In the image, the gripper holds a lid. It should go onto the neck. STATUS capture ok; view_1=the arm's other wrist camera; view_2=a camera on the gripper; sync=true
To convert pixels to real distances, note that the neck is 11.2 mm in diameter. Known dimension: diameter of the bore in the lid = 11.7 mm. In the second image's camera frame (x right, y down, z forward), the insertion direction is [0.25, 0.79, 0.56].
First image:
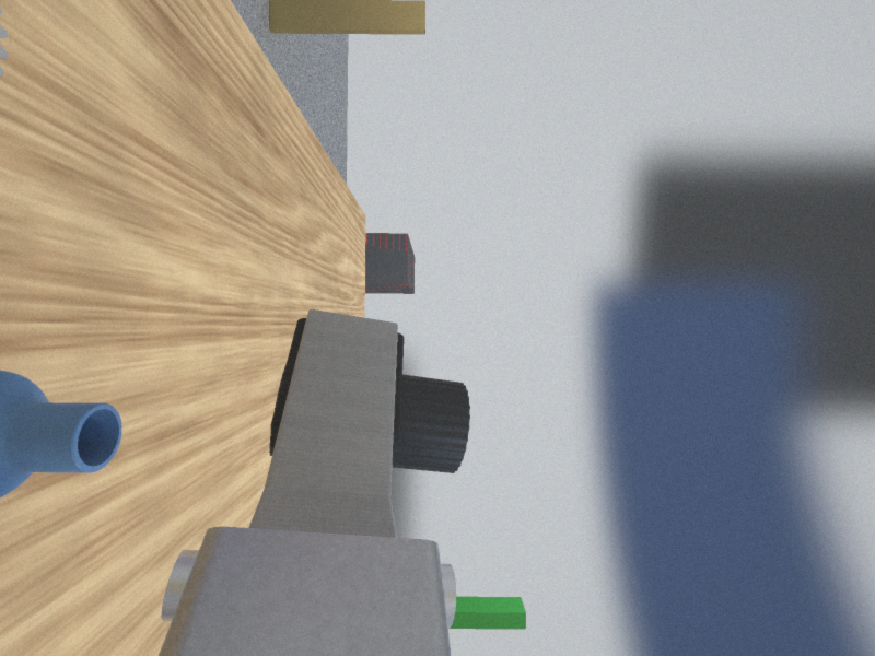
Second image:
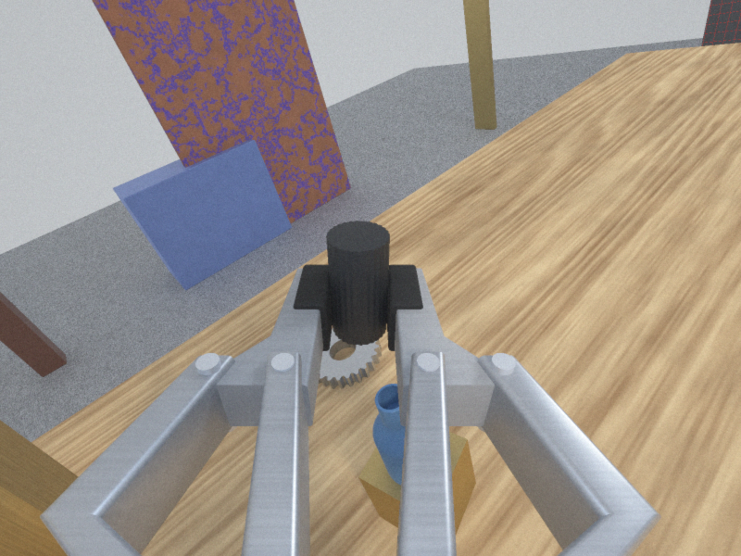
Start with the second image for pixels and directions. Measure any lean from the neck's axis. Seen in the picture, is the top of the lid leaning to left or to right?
right
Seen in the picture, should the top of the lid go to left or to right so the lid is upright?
left
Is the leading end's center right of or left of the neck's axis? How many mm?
Left, 1 mm
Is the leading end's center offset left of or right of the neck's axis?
Left
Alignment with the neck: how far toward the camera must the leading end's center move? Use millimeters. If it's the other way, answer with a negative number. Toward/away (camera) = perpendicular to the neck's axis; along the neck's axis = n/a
+5
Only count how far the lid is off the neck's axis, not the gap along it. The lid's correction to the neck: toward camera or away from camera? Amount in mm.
Toward camera, 5 mm.
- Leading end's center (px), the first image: (280, 405)
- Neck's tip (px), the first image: (99, 437)
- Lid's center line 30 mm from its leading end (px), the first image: (452, 426)
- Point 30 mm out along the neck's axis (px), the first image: (281, 438)
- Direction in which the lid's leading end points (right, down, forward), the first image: [-0.97, -0.16, -0.20]
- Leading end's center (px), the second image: (359, 325)
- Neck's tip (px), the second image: (391, 397)
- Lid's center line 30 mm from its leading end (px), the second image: (358, 237)
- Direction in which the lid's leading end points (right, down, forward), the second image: [0.00, 0.83, 0.56]
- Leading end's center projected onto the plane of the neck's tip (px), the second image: (382, 387)
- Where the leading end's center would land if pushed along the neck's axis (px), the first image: (104, 404)
